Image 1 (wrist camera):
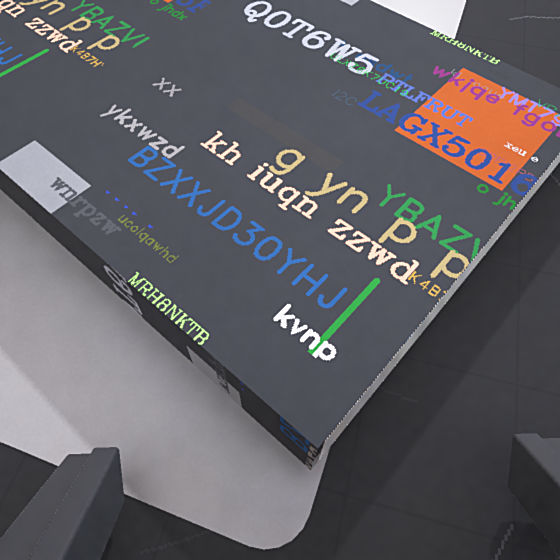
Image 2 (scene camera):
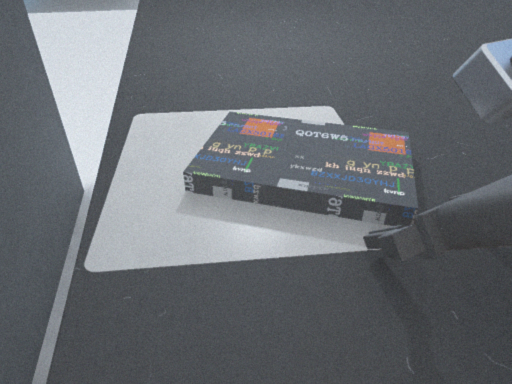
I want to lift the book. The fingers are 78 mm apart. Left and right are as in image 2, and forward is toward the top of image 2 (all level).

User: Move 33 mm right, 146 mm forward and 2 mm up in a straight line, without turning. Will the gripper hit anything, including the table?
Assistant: Yes.
